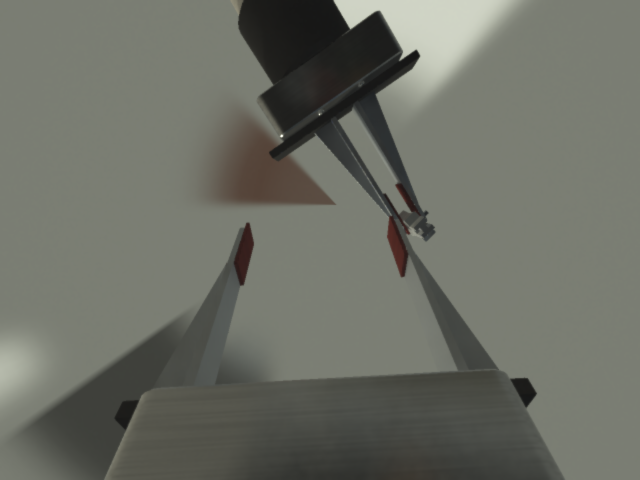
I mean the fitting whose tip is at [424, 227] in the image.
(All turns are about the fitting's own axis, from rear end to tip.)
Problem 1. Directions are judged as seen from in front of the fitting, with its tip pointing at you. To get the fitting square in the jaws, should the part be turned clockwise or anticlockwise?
Clockwise
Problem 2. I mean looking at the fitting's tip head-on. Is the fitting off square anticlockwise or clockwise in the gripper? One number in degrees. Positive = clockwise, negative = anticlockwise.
-13
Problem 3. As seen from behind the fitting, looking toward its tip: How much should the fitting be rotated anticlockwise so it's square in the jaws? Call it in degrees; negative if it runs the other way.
+13
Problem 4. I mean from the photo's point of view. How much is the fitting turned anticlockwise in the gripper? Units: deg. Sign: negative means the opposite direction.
+13
